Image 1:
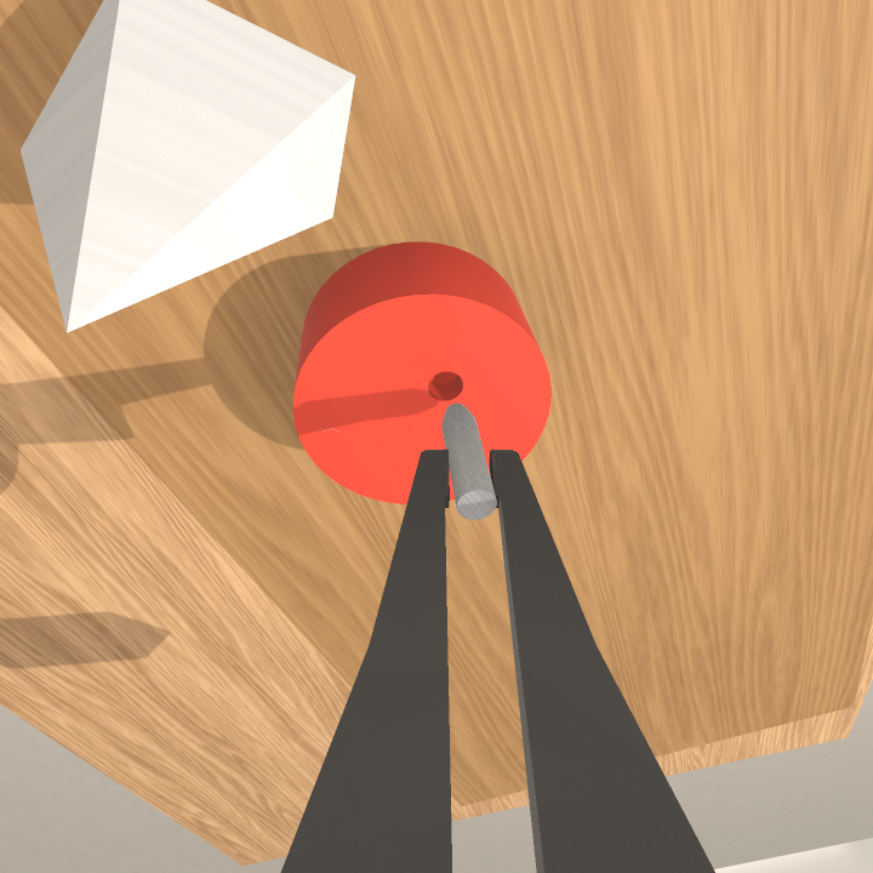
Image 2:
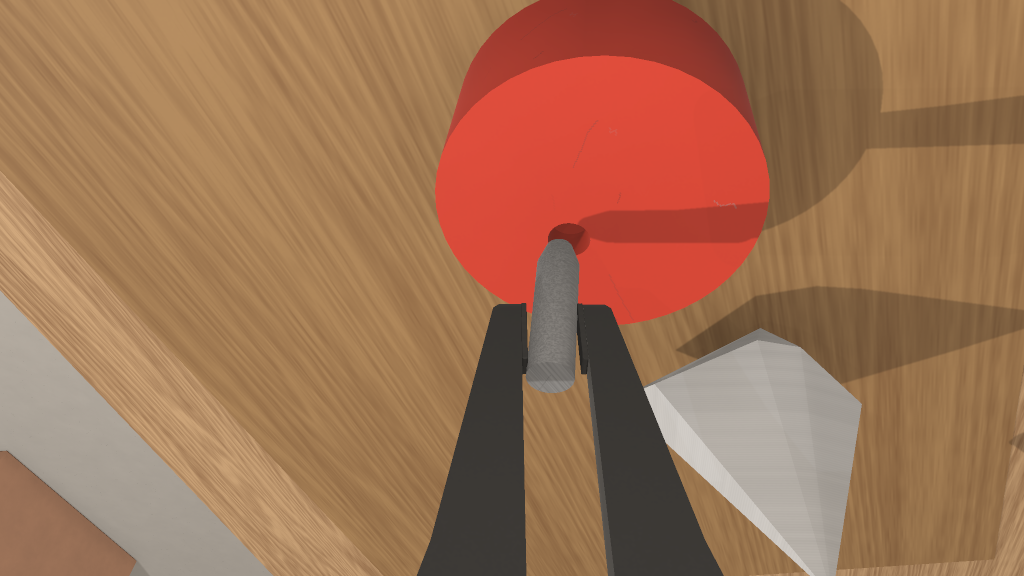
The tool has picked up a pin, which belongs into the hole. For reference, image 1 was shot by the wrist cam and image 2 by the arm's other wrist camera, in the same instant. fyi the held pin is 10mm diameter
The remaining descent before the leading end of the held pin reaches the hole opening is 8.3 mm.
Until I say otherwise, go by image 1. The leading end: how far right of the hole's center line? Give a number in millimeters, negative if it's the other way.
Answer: 1.5
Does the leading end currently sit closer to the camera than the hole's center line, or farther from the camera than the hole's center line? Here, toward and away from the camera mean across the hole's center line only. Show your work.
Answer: Image 1: leading end at (456, 412), hole at (445, 386)
Image 2: leading end at (559, 248), hole at (568, 239)
Let g be the gap along the axis, d the offset away from image 1's camera, and s the offset to the right in image 1
s ≈ 1.5 mm
In image 1 it looks 8.1 mm out along the axis: 0.57 g + 0.82 d - 0.01 s = 8.1
In image 2 it looks 2.3 mm out along the axis: 0.63 g - 0.76 d + 0.14 s = 2.3
Solving: g = 8.3 mm, d = 4.1 mm
Answer: Farther
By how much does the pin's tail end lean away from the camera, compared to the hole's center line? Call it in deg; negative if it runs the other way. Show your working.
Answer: Leading end at (456, 412)
30 mm back along its center line: (470, 479)
If it were straight, that would be at (471, 481)
The difference has a component of 2.3 px closer to the camera
At about 2.81 px/mm, that's 2.3 / 2.81 = 0.8 mm
Its tail end leans asin(0.8 / 30) = 2° that way, so its leading end points farther from the camera
Answer: -2
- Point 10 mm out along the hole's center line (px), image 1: (449, 405)
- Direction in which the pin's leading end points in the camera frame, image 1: [-0.10, -0.60, 0.79]
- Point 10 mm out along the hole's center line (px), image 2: (567, 265)
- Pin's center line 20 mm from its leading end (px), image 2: (555, 308)
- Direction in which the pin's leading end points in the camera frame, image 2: [0.09, -0.70, 0.71]
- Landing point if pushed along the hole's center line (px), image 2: (560, 227)
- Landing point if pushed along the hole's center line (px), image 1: (452, 396)
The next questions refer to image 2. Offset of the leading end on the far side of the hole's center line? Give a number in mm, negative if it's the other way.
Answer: -3.8
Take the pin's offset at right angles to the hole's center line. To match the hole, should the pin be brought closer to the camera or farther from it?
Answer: Farther
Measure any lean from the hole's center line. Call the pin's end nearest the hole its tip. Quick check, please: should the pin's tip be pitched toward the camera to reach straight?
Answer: No
